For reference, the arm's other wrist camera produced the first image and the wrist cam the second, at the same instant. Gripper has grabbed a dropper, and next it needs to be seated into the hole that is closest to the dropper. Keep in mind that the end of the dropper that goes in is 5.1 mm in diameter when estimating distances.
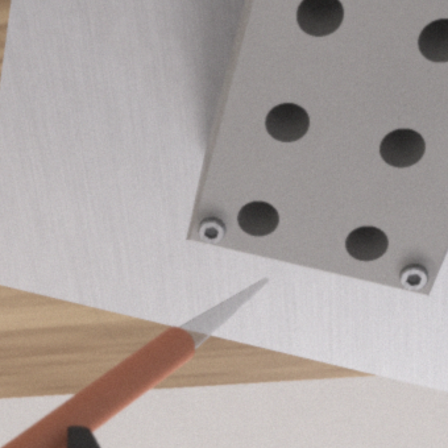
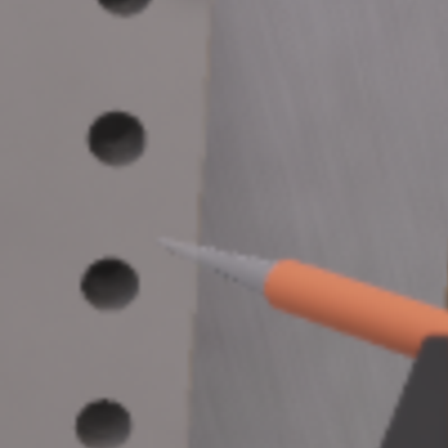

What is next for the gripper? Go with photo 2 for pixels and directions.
Tilt the dropper's back end 28° left and 2° toward the top of the picture, pivoting on its tip. Move the dropper 3 mm toward the top of the picture. Then slide it straight in.
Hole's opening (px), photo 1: (287, 122)
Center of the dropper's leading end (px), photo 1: (266, 279)
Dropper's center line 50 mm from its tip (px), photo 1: (104, 398)
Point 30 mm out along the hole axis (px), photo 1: (279, 188)
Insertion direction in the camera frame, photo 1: [0.23, -0.61, 0.76]
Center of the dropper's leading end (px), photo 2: (159, 241)
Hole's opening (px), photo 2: (117, 139)
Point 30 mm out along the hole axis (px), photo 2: (131, 169)
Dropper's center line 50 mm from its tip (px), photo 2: (395, 323)
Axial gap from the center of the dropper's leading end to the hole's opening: 70 mm
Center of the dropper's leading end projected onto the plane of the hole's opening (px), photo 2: (121, 156)
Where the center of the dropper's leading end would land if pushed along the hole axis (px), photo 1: (287, 110)
